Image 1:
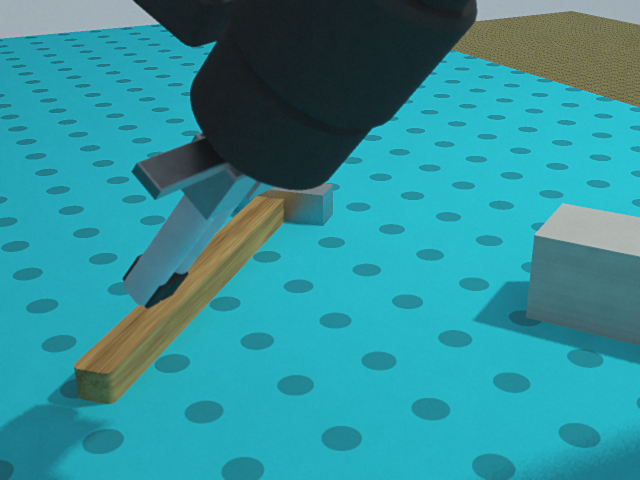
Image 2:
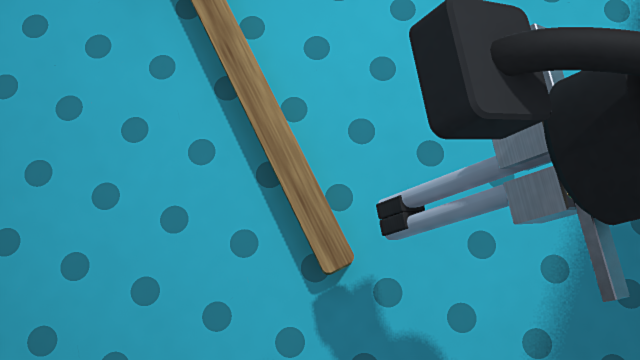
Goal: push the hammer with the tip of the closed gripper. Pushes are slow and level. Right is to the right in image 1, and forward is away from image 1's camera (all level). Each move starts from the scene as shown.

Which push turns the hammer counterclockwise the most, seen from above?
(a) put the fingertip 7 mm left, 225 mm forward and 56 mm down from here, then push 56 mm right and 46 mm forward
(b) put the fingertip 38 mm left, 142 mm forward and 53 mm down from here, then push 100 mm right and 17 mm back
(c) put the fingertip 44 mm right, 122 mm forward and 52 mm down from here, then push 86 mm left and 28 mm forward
(b)
